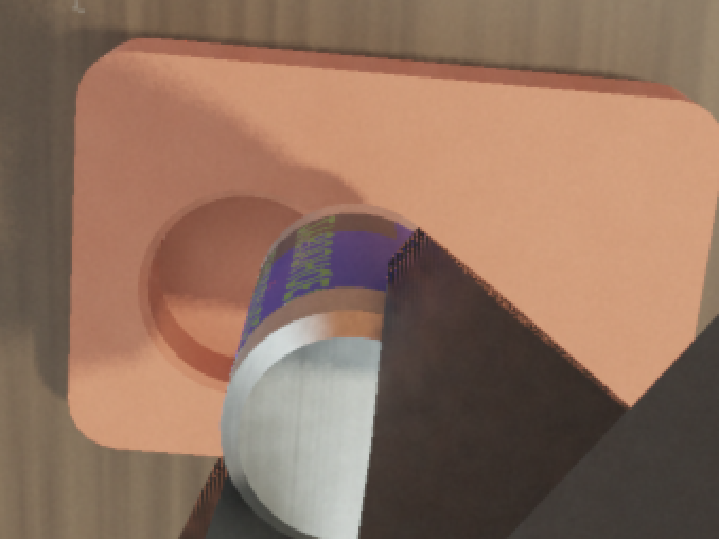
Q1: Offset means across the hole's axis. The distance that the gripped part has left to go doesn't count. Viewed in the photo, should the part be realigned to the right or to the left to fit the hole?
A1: Left
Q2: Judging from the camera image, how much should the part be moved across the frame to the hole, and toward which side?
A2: 14.9 mm toward the left
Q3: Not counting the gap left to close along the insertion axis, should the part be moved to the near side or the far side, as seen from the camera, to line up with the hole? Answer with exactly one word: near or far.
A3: far
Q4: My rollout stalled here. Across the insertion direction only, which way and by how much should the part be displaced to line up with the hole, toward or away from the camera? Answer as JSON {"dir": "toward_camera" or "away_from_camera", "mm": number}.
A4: {"dir": "away_from_camera", "mm": 7.8}
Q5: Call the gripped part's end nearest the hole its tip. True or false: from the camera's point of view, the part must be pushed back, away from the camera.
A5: True
